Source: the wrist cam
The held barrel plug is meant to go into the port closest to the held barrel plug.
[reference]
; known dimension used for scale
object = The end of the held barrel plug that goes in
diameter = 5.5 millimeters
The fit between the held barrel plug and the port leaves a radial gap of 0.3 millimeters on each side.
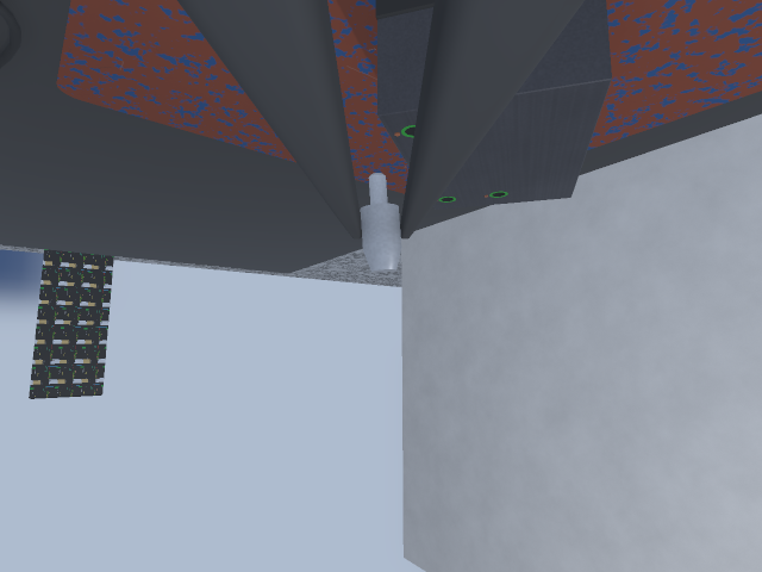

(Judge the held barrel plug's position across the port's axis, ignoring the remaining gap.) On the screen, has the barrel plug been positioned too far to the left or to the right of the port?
It has been positioned too far to the left.

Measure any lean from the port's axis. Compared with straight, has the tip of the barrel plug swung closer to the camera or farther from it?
closer

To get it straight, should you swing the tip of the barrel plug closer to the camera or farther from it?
farther

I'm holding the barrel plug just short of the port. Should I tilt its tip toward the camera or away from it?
Away from the camera.

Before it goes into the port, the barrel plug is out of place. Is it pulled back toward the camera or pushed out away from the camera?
Pulled back

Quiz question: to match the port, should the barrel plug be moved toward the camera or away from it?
Away from it

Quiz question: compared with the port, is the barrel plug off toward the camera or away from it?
Toward it

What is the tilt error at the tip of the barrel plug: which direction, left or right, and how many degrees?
Left, 4°

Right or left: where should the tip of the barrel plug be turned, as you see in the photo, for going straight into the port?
right
